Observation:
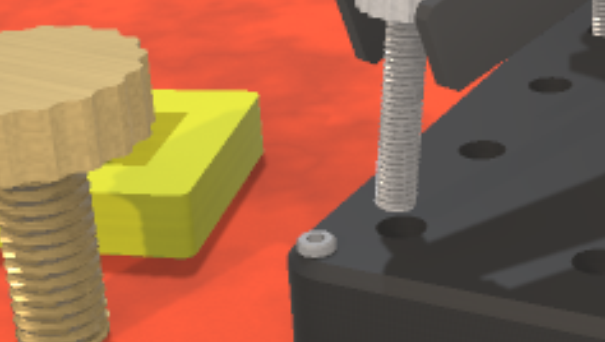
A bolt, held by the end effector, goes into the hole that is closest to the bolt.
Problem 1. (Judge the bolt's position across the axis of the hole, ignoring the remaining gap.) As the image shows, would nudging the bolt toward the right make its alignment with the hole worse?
No

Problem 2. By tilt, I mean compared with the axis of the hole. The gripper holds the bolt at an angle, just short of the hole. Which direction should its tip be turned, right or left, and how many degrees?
Right, 6 degrees

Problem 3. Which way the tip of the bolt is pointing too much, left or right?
It points too much to the left.
